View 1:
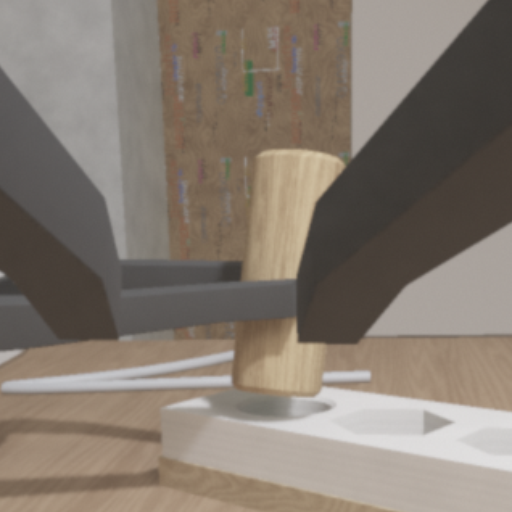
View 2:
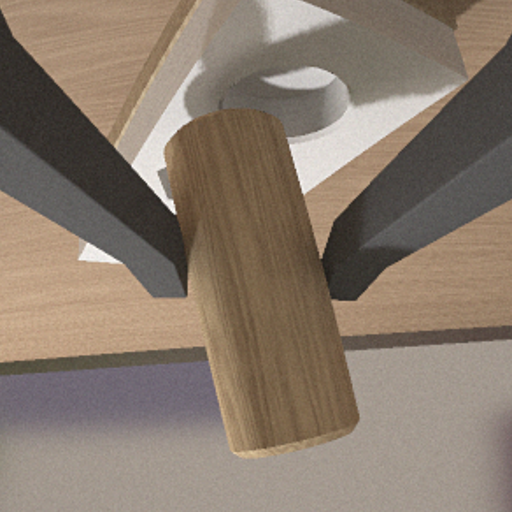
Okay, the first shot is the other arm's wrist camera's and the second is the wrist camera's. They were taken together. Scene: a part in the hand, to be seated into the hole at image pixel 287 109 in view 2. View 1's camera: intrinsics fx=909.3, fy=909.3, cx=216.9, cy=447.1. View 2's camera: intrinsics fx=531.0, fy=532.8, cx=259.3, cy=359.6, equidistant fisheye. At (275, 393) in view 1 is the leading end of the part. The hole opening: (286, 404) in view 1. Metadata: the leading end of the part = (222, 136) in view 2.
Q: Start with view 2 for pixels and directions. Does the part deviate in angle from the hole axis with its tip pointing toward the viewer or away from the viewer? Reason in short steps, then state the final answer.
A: If it were straight, the part would be seen about 57° from end-on
It's seen about 63° from end-on
Its rear end leans 63 - 57 = 6° away from the viewer, so its tip points toward the viewer
So: toward
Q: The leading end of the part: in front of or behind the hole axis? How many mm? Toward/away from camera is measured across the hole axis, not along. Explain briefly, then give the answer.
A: View 2: tip at (222, 136), hole at (287, 109)
View 1: tip at (275, 393), hole at (286, 404)
Let g be the gap along the axis, d the offset away from view 2's camera, and s the offset to the right in view 2
s ≈ -16.6 mm
In view 2 it looks 4.9 mm out along the axis: 0.81 g + 0.58 d + 0.04 s = 4.9
In view 1 it looks -3.4 mm across the axis (right is positive): 0.99 d + 0.13 s = -3.4
Solving: g = 7.8 mm, d = -1.3 mm
So: 1.3 mm in front
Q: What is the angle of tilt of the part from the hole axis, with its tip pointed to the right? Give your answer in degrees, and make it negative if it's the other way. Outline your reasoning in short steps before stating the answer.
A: Tip at (222, 136)
50 mm back along its center line: (270, 333)
If it were straight, that would be at (231, 335)
The difference has a component of 38.1 px to the right
At about 4.55 px/mm, that's 38.1 / 4.55 = 8.4 mm
Its rear end leans asin(8.4 / 50) = 10° that way, so its tip points to the left
So: -10
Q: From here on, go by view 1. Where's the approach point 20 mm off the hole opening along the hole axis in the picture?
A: (285, 347)
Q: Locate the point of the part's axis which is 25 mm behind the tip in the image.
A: (283, 316)
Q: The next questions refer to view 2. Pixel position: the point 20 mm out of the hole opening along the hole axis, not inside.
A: (294, 176)
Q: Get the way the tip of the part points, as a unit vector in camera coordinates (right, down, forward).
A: [-0.23, -0.97, 0.05]
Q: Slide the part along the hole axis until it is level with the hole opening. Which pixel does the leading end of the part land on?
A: (221, 111)
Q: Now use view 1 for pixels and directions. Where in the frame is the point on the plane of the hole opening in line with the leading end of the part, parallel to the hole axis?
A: (275, 416)
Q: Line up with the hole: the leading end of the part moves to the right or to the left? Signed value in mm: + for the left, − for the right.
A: -3.5
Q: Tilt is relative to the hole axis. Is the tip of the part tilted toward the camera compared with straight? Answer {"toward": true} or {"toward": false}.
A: {"toward": true}
